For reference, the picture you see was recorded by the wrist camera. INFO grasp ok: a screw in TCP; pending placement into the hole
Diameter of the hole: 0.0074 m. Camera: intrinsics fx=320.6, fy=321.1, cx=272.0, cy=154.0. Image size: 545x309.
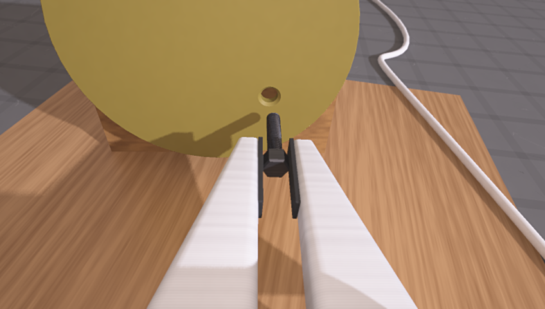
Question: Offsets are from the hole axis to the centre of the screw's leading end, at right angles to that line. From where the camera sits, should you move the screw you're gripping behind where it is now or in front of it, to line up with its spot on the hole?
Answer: In front

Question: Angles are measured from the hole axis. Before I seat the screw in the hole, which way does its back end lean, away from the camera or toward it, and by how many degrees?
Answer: Away from the camera, by 2 degrees.

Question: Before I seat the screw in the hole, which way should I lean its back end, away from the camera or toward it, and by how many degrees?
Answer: Toward the camera, by 2 degrees.

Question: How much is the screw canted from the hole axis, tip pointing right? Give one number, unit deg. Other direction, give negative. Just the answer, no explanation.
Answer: 2

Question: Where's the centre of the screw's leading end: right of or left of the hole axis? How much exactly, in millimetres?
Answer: 0.8 mm right
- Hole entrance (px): (269, 96)
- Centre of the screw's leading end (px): (273, 117)
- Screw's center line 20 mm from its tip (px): (274, 150)
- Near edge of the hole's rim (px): (268, 89)
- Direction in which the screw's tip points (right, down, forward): [-0.03, -0.70, 0.71]
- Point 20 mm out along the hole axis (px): (271, 124)
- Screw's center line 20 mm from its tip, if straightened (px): (276, 148)
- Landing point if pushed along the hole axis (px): (272, 108)
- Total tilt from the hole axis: 3 degrees
